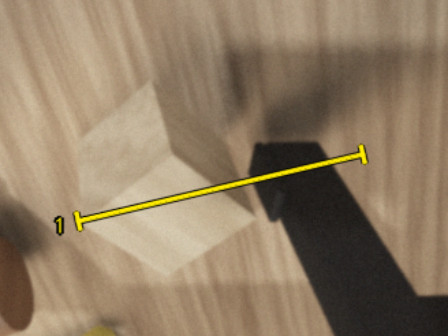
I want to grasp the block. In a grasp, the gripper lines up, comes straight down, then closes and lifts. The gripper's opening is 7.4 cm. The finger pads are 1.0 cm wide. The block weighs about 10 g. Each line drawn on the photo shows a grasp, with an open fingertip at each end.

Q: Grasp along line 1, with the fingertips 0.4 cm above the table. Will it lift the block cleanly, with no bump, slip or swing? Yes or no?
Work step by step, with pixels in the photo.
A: Open fingertips: (78, 221) and (362, 154)
Way in: clear.
The fingers overlap it by 2.2 cm from their tips.
They meet a corner or a slope.
That's too steep for friction to hold.
Answer: No
